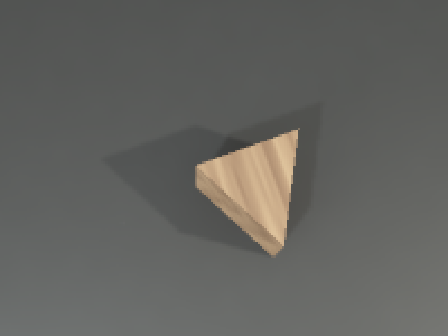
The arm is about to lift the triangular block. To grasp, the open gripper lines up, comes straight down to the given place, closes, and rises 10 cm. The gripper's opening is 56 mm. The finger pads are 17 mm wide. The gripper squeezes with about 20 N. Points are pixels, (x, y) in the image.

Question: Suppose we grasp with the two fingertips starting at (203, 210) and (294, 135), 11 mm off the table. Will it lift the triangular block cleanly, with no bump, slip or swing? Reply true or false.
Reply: true
